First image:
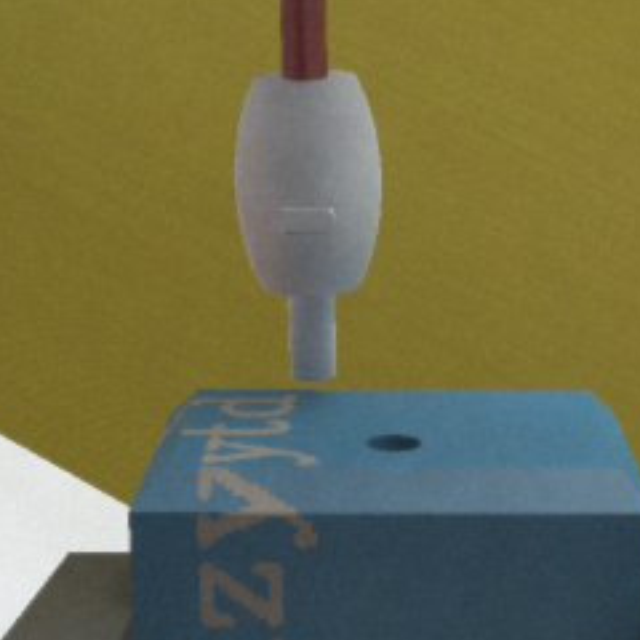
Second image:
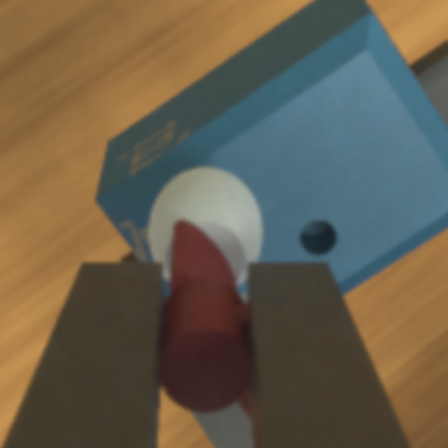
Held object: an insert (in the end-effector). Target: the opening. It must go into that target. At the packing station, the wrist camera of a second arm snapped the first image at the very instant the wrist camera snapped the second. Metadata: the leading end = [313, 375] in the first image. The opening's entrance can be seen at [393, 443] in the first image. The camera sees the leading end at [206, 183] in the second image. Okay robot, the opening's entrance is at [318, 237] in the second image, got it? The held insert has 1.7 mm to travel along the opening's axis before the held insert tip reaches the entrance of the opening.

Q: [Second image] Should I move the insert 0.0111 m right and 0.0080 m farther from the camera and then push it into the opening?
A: Yes. It's already straight, so go ahead.
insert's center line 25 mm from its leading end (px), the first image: [304, 39]
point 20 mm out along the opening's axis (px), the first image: [394, 156]
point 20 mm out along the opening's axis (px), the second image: [333, 305]
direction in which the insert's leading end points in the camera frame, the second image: [-0.02, -0.35, 0.93]
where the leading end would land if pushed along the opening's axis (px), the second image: [206, 179]
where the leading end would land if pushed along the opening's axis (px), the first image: [313, 396]
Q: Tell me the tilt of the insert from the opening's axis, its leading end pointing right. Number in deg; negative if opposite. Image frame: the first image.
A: +1
